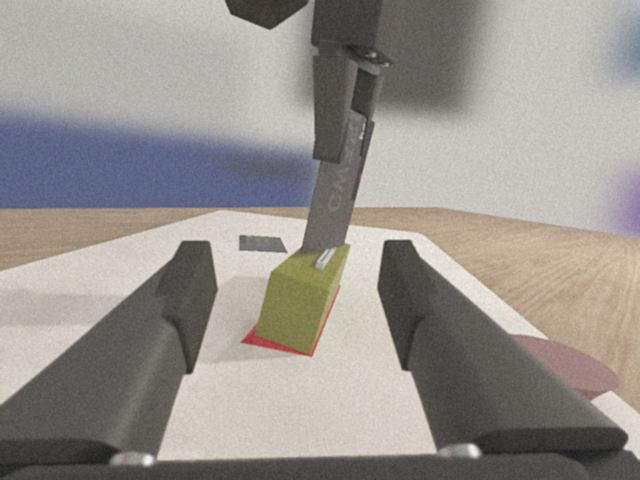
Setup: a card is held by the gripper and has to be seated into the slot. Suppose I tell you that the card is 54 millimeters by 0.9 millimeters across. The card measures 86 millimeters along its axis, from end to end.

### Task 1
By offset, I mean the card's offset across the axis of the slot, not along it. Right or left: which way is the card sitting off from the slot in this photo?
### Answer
left
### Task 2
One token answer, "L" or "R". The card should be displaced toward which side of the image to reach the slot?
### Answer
R
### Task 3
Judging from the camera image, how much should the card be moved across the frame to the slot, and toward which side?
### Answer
3 mm toward the right
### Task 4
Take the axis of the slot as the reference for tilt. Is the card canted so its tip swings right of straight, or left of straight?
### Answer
Right
